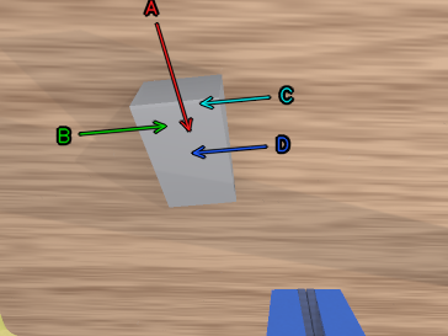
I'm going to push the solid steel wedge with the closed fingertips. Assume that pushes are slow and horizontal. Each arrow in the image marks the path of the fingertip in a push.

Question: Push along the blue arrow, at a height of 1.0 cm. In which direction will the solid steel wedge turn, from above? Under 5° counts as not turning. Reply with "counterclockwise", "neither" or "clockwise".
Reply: clockwise
